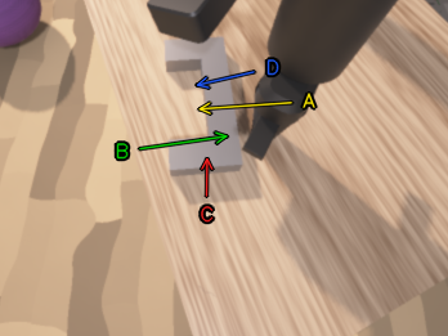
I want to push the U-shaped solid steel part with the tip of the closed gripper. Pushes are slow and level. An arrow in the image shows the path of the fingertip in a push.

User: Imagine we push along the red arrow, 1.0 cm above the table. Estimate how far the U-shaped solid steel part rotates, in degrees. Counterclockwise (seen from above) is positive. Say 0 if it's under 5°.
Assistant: 0

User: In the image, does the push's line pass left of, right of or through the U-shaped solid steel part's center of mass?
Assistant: Through it

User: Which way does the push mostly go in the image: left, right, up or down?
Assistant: up
